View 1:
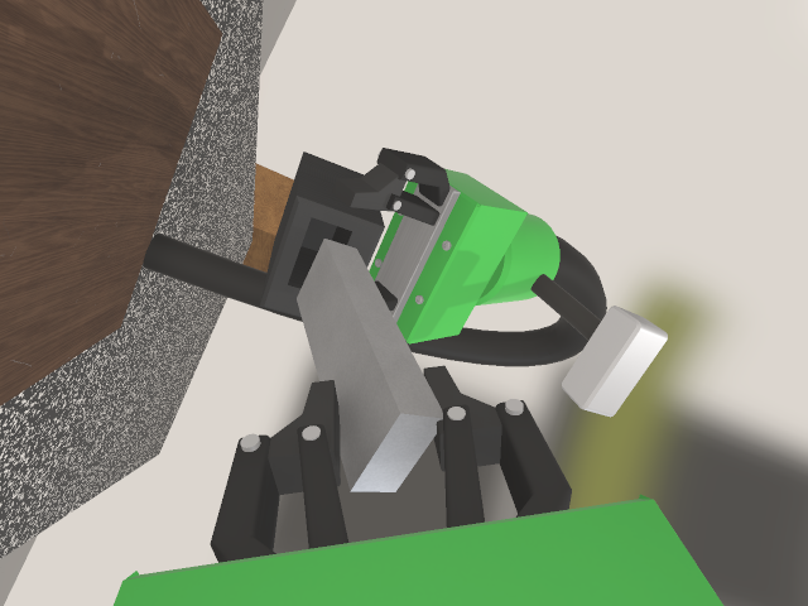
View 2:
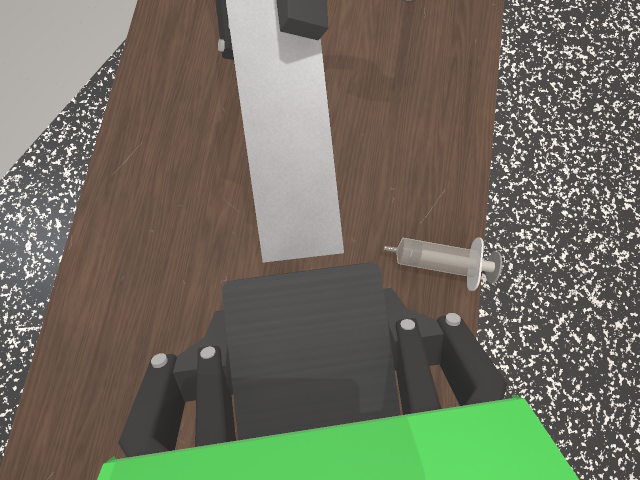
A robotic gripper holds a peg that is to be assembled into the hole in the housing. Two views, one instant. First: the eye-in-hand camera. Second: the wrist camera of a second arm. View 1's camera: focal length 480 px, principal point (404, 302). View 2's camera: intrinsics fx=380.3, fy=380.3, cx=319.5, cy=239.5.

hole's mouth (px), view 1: (319, 258)
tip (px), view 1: (326, 273)
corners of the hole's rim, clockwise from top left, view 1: (311, 217), (352, 231), (326, 296), (287, 284)
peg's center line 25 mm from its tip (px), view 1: (339, 308)
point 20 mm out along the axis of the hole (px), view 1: (318, 281)
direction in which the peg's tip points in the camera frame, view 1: [-0.33, -0.56, 0.76]
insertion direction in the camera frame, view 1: [-0.14, -0.51, 0.85]
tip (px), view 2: (304, 254)
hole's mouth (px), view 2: (312, 269)
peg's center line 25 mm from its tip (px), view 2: (295, 188)
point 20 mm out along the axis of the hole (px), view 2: (306, 219)
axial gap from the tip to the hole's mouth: 0.64 cm
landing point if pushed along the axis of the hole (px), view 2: (306, 270)
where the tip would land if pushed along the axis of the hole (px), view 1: (326, 267)
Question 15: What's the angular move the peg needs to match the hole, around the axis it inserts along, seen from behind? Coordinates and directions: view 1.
4 degrees counterclockwise
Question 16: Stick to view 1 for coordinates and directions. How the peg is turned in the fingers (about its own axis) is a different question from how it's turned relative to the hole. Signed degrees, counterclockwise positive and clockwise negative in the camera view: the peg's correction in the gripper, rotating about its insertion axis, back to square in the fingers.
32°
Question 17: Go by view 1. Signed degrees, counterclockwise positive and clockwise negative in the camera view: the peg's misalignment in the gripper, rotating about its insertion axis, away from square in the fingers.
-32°
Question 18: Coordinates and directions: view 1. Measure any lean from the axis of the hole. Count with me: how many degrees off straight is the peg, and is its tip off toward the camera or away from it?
4 degrees, toward the camera.
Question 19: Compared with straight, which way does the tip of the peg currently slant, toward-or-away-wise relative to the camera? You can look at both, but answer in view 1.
Toward the camera
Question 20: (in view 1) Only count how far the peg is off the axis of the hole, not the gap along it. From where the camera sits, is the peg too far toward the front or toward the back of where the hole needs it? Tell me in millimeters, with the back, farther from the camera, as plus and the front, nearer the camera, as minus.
+3.8 mm
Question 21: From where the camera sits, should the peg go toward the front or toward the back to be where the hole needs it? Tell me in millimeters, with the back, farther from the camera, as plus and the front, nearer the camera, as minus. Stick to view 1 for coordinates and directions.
-3.8 mm
